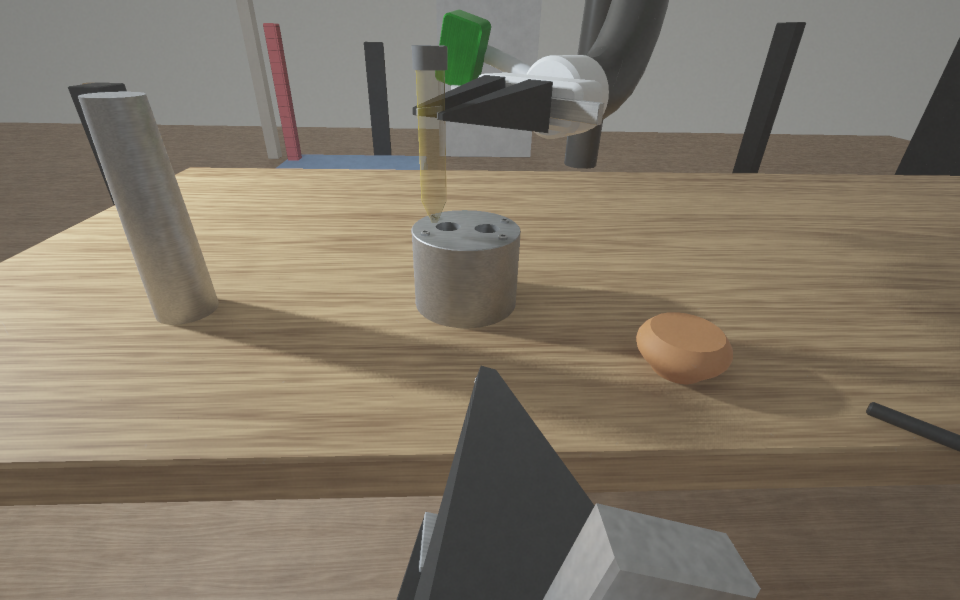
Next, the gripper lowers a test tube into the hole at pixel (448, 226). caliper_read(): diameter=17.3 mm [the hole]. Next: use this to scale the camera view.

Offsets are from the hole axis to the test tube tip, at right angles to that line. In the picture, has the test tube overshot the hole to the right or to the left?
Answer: It has overshot to the left.
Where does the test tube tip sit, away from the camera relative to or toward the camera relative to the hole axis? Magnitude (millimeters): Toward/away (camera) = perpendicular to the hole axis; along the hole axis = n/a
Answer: toward, 14.2 mm
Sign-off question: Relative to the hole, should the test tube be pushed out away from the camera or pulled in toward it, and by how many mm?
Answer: Out away from the camera, 14.2 mm
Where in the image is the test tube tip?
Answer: [434, 222]
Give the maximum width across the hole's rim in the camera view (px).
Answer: 25 px
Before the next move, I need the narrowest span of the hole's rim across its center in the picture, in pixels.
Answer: 9 px
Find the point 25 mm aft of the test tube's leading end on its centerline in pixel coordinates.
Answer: [433, 184]
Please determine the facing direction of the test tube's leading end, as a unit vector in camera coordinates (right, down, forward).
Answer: [-0.02, 0.86, 0.50]
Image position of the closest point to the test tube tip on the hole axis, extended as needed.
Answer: [447, 214]
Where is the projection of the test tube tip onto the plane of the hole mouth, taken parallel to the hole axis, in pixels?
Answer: [435, 234]
